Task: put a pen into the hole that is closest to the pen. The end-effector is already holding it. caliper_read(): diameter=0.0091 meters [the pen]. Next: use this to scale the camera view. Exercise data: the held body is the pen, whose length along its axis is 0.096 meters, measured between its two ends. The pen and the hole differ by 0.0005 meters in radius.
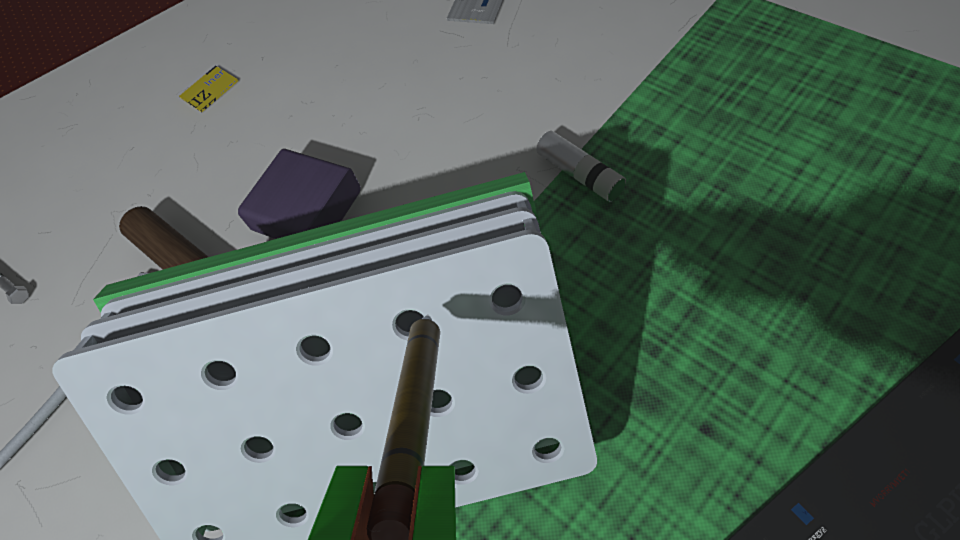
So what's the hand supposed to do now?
Tilt the pen's back end 4.8 deg to the right and 4.6 deg further from the camera, pivoting on its leading end. Shift the pen 5.6 mm to the left and 8.3 mm further from the camera. Then slide it straight in.
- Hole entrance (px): (410, 325)
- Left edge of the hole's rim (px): (395, 325)
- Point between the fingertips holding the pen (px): (396, 491)
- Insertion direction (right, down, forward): [-0.08, -0.43, 0.90]
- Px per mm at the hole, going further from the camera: 2.6
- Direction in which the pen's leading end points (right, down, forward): [0.00, -0.36, 0.93]
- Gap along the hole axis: 8.6 mm
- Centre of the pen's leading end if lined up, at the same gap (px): (410, 338)
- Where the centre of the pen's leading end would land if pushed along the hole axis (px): (427, 302)
